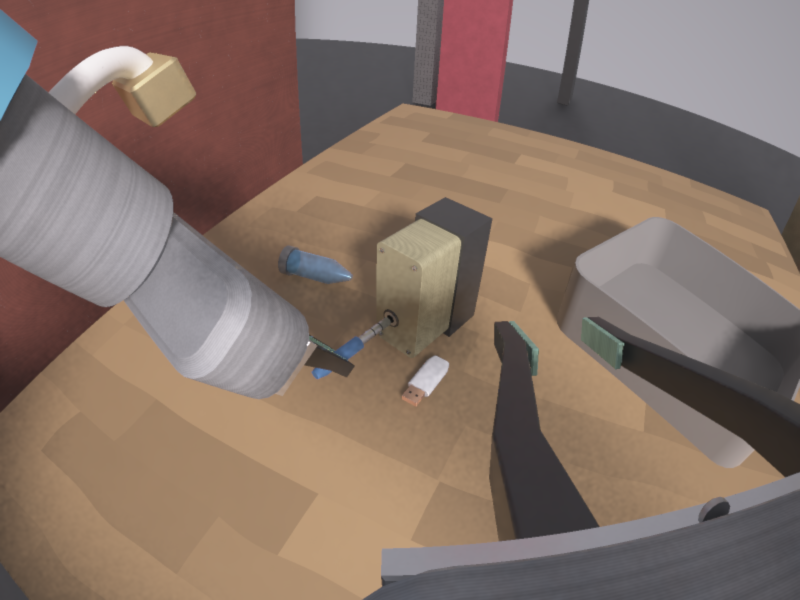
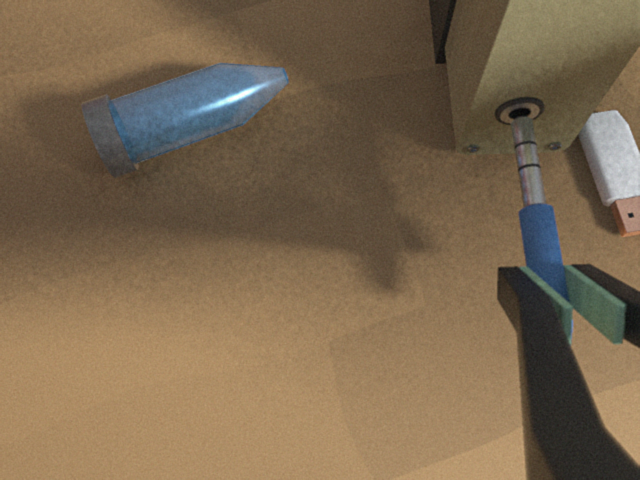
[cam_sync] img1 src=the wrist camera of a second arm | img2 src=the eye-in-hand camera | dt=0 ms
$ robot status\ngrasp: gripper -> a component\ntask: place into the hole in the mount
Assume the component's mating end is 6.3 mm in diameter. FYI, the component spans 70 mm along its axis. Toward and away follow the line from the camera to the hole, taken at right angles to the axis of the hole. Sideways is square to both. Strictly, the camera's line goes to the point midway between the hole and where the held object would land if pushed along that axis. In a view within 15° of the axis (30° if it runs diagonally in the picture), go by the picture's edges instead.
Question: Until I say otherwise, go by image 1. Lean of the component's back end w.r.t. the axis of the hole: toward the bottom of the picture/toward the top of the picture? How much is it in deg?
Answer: 0 degrees

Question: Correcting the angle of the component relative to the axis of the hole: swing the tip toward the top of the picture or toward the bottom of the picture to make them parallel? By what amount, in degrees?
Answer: 0 degrees

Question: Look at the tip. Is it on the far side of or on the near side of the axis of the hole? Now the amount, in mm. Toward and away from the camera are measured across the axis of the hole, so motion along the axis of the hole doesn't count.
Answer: near side, 0.1 mm
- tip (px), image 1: (388, 320)
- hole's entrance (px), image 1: (390, 318)
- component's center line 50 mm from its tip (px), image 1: (337, 358)
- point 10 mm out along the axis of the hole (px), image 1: (380, 325)
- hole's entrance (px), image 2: (519, 113)
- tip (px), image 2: (521, 119)
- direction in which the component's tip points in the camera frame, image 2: [-0.03, -0.93, 0.35]
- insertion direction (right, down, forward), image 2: [-0.03, -0.93, 0.35]
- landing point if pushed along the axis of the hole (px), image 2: (520, 113)
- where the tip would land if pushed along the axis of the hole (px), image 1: (390, 318)
